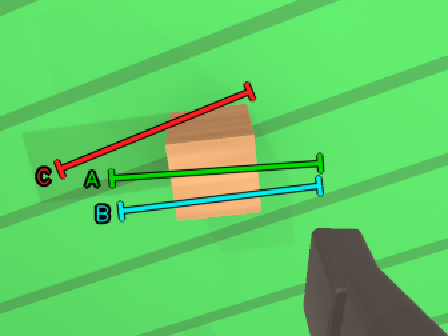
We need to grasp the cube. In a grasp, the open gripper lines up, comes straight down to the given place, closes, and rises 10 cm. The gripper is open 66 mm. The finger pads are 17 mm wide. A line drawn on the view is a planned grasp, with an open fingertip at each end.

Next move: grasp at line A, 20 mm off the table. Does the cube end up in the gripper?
Yes
